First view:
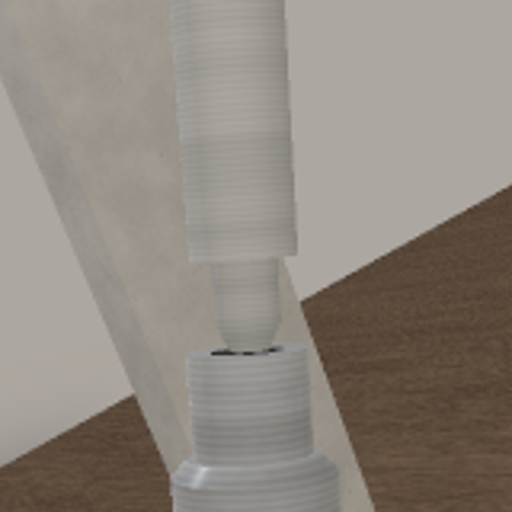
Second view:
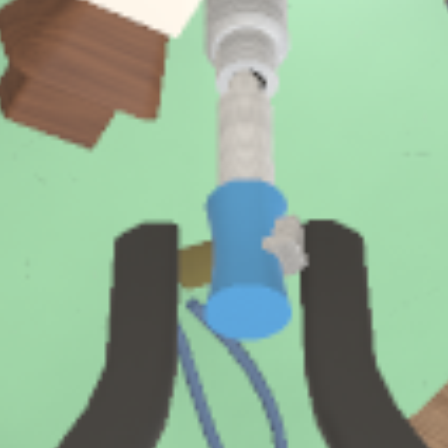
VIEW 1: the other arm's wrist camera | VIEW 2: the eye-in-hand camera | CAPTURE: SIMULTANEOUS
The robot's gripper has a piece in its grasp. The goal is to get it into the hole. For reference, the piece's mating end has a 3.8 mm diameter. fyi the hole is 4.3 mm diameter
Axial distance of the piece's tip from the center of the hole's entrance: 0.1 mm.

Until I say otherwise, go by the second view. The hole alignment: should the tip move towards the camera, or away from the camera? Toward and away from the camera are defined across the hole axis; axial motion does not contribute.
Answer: away
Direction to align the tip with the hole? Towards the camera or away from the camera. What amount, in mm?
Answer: away, 1 mm
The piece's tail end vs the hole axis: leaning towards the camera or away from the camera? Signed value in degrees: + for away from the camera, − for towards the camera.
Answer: 0
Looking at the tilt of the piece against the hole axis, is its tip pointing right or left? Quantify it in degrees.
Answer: 0°
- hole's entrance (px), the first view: (247, 351)
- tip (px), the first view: (249, 350)
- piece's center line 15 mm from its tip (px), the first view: (230, 61)
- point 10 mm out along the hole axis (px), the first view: (234, 165)
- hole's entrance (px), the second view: (247, 84)
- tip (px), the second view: (244, 77)
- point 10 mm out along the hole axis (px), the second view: (248, 143)
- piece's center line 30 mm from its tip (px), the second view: (247, 271)
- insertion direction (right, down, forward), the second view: [0.01, -0.70, 0.71]
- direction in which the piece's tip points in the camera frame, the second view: [0.01, -0.70, 0.71]
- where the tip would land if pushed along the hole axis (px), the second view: (244, 76)
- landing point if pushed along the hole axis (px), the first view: (249, 353)
